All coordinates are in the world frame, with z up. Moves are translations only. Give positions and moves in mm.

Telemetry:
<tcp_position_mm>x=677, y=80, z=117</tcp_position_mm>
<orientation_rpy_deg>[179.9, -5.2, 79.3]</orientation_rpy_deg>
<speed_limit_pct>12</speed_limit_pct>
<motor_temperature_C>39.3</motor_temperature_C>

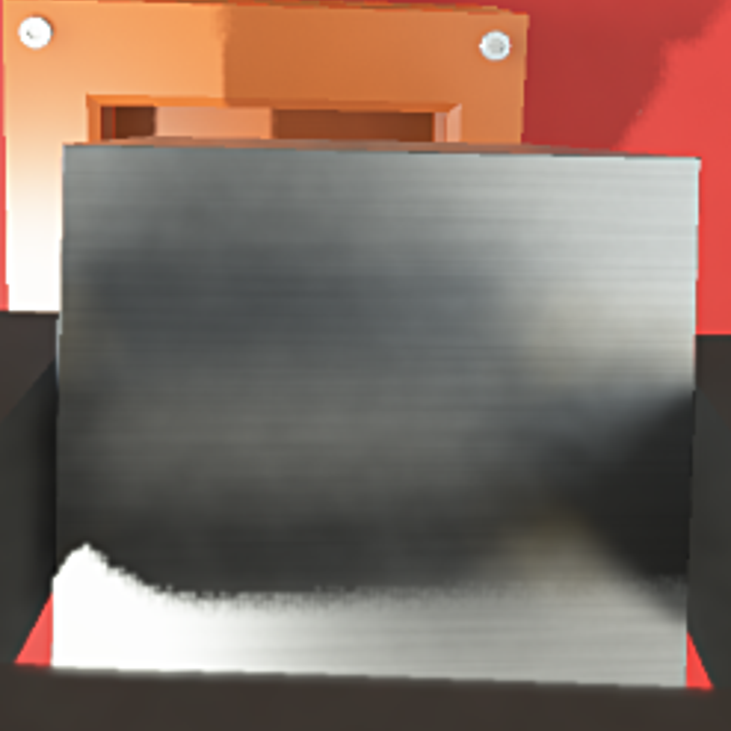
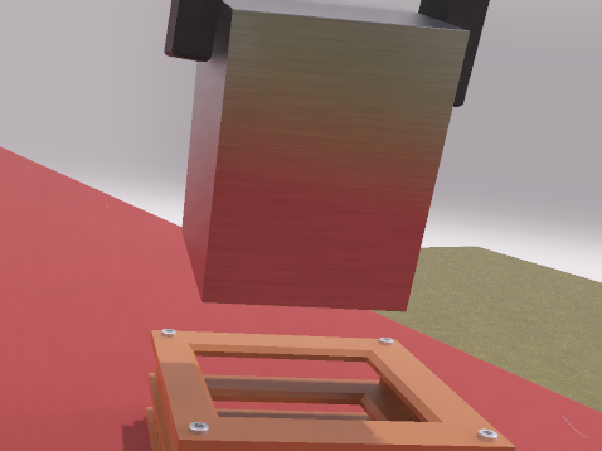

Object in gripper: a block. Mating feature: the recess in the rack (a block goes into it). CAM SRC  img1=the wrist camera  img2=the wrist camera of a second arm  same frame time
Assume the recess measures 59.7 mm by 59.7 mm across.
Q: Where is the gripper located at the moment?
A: x=677, y=80, z=117

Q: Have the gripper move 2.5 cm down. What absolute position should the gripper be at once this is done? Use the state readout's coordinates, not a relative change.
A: x=677, y=80, z=92

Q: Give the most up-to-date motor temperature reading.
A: 39.3 C
